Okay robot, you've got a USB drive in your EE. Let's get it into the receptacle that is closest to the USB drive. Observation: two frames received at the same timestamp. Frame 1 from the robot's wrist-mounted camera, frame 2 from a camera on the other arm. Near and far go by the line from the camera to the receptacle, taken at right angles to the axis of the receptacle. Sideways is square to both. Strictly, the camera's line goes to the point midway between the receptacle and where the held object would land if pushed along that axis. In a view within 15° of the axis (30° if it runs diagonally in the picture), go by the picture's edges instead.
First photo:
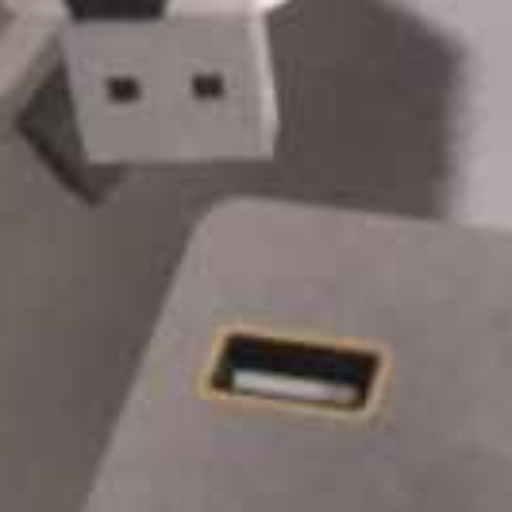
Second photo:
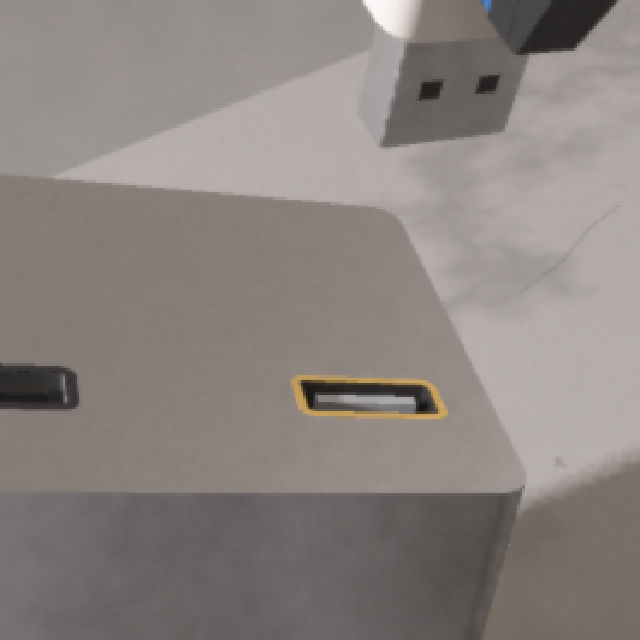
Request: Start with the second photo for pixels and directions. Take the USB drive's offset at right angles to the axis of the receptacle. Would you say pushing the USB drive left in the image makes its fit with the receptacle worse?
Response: No
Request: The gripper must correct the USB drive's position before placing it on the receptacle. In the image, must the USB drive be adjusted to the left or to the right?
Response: To the left
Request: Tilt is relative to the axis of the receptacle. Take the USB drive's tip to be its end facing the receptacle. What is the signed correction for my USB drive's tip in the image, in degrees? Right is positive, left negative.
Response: 4°
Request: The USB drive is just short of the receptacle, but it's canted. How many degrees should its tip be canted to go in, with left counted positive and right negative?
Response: -4°
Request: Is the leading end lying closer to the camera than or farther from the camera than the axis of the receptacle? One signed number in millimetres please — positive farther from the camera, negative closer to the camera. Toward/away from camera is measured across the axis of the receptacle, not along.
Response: 0.0
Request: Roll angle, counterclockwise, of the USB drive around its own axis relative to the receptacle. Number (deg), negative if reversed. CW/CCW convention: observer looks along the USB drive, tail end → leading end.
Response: 16
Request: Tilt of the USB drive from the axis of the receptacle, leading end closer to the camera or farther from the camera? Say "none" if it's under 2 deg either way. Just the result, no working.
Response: Farther
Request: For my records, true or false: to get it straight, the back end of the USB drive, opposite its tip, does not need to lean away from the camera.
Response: False
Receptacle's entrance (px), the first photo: (294,371)
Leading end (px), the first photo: (183,143)
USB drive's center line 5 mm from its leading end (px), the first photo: (171,77)
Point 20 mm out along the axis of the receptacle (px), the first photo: (223,214)
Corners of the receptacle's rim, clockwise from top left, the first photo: (227,331), (383,354), (363,413), (206,389)
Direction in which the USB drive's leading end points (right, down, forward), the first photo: [0.03, 0.75, 0.66]
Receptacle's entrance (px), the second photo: (369,397)
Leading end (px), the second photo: (431,123)
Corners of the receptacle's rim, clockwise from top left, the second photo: (298,380), (427,384), (440,414), (308,411)
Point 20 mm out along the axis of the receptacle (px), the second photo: (405,203)
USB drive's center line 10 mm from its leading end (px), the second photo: (459,22)
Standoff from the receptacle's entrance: 27.4 mm
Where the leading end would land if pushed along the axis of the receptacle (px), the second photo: (378,399)
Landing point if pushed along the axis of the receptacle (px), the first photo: (285,367)
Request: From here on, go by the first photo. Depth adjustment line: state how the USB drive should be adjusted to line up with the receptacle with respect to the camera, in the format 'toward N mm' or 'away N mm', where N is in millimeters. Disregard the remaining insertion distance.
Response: toward 0.7 mm
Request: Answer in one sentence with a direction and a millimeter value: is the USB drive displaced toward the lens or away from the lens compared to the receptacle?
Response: It is displaced 0.7 mm away from the lens.
